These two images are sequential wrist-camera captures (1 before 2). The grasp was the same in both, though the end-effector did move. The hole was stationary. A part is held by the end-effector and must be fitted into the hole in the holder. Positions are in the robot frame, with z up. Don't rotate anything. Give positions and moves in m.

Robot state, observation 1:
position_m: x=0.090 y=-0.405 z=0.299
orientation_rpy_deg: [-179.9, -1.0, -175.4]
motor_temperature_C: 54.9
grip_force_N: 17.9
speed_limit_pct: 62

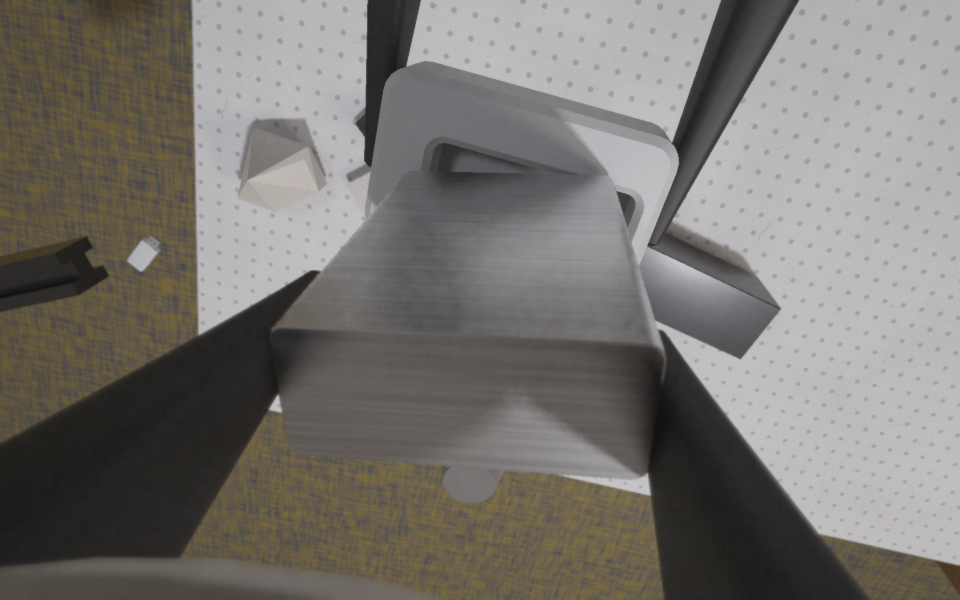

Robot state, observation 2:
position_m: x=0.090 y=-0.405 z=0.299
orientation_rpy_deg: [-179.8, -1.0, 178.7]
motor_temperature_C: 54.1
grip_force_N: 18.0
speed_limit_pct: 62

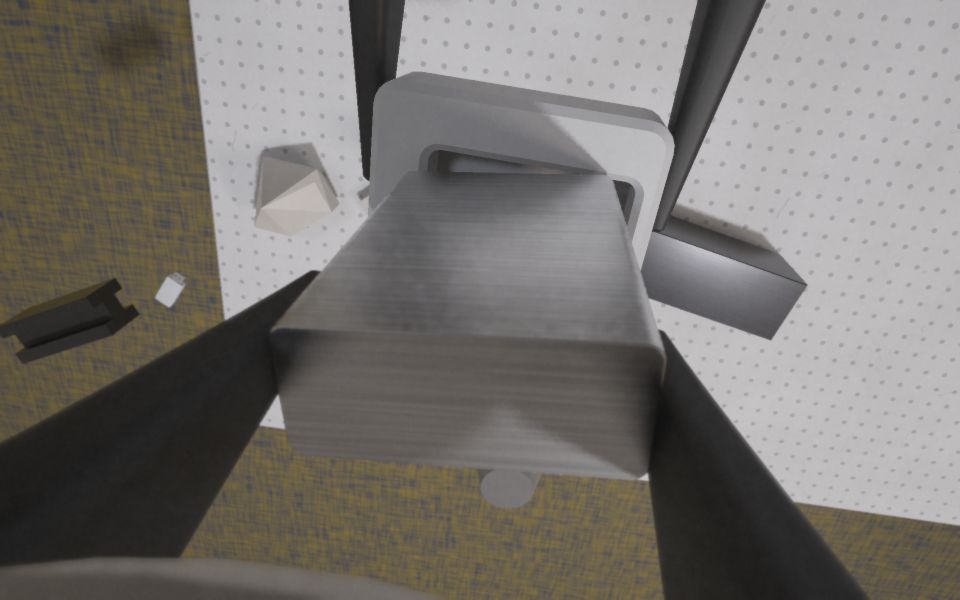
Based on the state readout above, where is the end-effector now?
x=0.090 y=-0.405 z=0.299
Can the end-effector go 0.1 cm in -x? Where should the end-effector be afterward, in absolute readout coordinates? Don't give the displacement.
x=0.089 y=-0.405 z=0.299
